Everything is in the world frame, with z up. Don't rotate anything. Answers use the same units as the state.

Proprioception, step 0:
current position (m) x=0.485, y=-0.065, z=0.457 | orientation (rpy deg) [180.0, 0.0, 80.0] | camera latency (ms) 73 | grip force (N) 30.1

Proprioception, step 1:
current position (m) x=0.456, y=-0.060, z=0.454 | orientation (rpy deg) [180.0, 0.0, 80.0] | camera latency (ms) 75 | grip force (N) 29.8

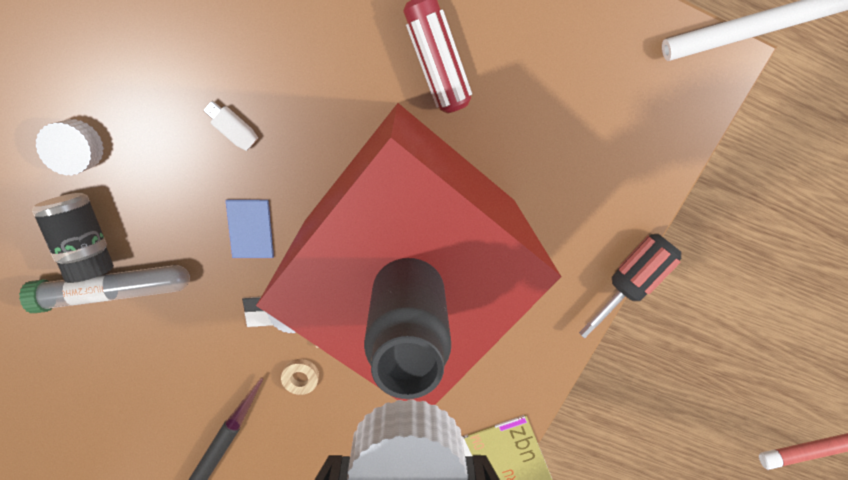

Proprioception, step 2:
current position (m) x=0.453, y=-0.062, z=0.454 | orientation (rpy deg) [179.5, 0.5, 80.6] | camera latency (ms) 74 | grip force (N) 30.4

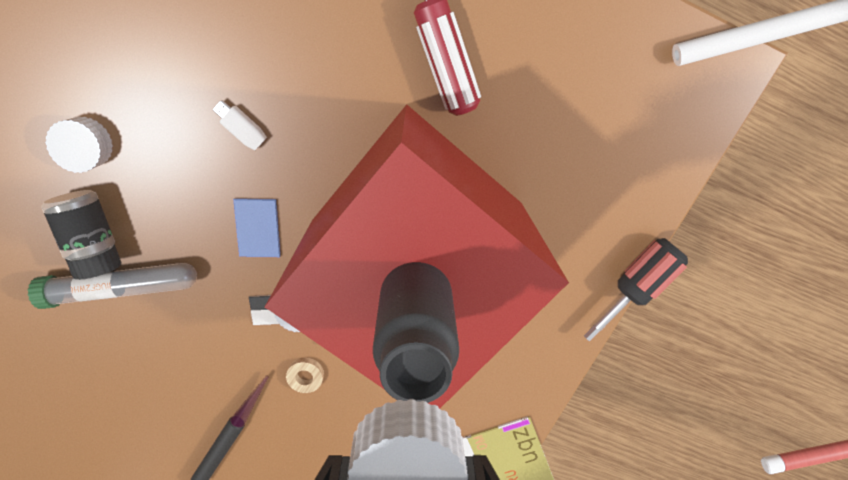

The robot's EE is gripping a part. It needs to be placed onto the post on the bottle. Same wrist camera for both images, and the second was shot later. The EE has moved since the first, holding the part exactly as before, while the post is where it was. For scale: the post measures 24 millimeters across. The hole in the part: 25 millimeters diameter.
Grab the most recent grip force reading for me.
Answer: 30.4 N
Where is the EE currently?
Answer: x=0.453, y=-0.062, z=0.454
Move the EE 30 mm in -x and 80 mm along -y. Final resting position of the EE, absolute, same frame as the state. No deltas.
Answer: x=0.423, y=-0.142, z=0.454
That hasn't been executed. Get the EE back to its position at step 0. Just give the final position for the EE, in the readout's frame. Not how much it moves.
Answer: x=0.485, y=-0.065, z=0.457
